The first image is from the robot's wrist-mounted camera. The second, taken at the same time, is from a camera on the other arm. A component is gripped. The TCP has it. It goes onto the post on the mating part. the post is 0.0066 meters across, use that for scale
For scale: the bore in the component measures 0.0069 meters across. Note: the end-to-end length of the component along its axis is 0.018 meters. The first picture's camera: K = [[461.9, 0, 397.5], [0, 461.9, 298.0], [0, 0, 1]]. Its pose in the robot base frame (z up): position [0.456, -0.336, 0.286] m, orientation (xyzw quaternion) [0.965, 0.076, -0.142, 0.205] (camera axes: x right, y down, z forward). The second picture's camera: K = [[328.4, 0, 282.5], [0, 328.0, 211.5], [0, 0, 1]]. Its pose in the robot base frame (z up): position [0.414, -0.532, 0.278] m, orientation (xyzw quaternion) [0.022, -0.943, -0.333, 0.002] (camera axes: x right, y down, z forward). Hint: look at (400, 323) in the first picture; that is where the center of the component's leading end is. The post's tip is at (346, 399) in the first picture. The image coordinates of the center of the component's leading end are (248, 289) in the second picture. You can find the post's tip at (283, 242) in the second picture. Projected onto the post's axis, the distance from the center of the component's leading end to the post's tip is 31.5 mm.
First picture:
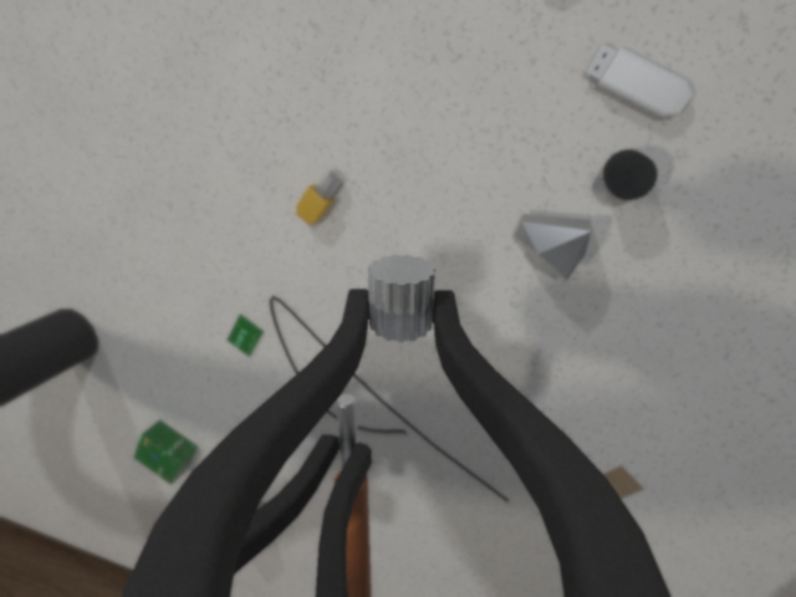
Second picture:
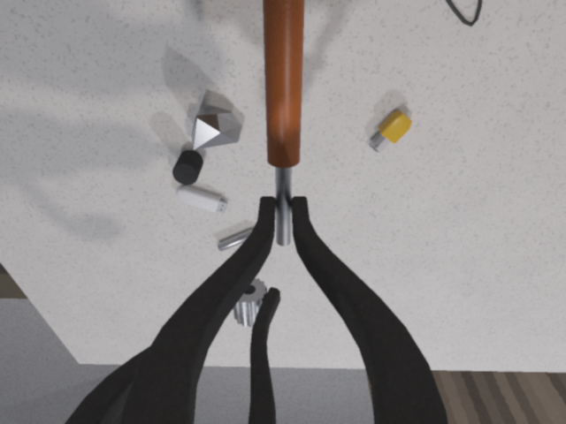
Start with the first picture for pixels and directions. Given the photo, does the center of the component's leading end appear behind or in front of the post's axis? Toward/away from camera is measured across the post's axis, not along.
In front
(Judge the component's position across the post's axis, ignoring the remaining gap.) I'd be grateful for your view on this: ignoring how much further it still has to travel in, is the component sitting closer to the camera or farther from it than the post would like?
closer
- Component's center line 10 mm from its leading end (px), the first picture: (401, 293)
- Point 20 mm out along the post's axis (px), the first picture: (343, 349)
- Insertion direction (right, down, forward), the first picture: [-0.01, 0.86, 0.50]
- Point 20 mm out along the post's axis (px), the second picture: (283, 276)
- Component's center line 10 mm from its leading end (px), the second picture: (250, 303)
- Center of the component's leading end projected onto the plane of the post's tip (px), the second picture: (245, 239)
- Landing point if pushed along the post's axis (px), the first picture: (399, 406)
